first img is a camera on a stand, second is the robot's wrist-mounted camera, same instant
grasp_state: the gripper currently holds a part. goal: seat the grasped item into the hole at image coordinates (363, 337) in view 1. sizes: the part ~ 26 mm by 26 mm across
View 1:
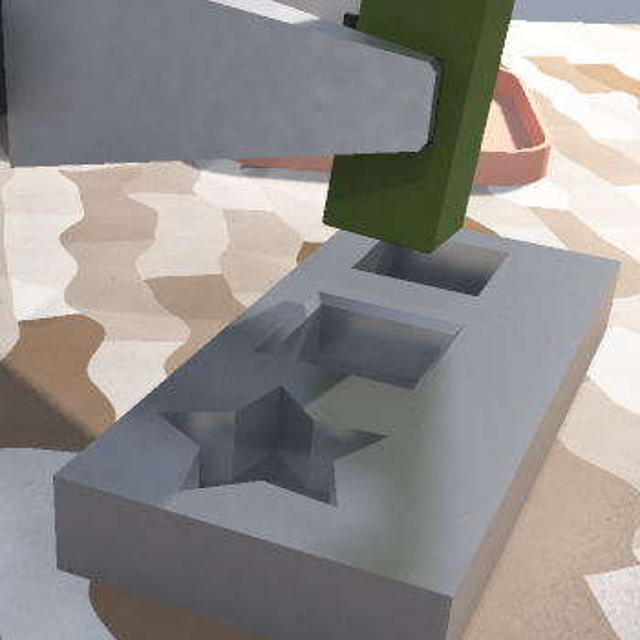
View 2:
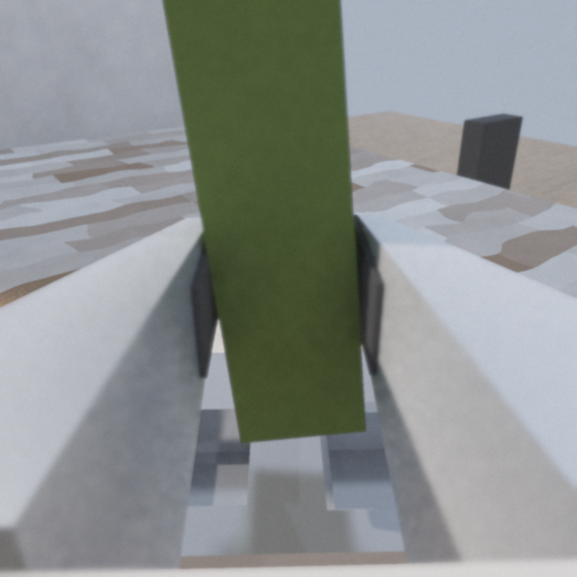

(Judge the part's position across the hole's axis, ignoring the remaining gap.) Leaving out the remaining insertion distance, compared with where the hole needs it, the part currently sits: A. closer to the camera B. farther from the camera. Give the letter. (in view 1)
B
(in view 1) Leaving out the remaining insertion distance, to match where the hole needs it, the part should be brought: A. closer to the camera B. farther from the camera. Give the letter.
A
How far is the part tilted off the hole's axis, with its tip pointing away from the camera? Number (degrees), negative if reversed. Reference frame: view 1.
-4
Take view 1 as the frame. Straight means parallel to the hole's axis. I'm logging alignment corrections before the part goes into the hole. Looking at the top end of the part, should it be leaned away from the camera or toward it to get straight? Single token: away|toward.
toward
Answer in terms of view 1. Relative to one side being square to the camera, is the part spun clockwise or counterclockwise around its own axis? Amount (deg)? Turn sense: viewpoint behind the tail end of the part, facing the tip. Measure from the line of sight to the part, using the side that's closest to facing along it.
15° clockwise
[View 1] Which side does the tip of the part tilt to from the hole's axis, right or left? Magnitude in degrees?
5° left
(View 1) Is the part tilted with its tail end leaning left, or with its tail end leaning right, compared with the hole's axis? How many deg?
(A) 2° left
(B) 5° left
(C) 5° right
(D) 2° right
C
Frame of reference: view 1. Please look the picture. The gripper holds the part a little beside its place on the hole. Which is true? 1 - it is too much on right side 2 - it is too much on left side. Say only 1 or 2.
1
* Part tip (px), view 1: (393, 227)
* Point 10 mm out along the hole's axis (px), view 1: (368, 296)
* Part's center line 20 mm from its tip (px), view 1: (411, 141)
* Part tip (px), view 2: (301, 402)
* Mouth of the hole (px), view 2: (394, 448)
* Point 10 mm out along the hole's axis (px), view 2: (397, 417)
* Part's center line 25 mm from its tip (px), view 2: (289, 303)
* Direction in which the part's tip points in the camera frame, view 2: [0.10, 0.91, 0.41]
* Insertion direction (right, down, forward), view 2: [0.01, 0.89, 0.46]
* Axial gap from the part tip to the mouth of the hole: 18 mm
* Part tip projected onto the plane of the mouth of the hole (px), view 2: (300, 459)
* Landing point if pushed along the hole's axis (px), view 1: (385, 297)
